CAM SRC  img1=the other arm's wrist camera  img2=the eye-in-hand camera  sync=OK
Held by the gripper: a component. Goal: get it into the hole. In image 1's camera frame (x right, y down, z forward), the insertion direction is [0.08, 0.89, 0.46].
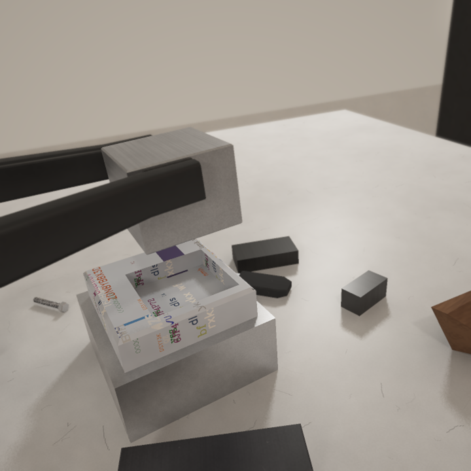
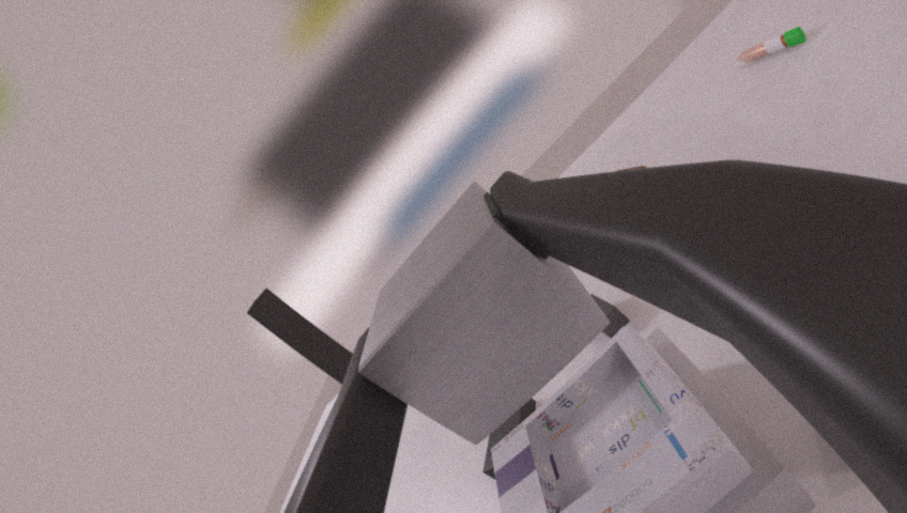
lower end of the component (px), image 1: (178, 221)
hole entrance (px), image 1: (179, 279)
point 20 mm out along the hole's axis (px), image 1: (174, 245)
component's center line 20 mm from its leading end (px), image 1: (170, 180)
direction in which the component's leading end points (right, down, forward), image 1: [0.11, 0.88, 0.46]
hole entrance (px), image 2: (587, 425)
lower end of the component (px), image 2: (525, 342)
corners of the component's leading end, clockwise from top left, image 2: (560, 258), (608, 324), (479, 443), (468, 353)
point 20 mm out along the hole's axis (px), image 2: (544, 394)
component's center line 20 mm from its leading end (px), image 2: (470, 300)
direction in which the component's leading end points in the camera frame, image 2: [0.76, 0.60, 0.24]
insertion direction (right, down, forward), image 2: [0.76, 0.62, 0.21]
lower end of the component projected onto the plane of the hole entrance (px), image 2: (606, 405)
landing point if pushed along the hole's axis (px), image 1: (188, 286)
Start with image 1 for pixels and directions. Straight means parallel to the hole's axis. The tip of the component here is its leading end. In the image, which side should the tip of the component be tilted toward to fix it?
Left
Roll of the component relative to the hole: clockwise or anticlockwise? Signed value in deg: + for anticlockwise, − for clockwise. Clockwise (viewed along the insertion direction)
-1
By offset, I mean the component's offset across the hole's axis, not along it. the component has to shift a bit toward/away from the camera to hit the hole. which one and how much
away, 8 mm
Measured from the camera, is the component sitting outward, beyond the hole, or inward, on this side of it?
Inward
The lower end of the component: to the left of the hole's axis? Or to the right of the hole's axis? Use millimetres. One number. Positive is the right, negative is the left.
4
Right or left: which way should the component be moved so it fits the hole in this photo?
left
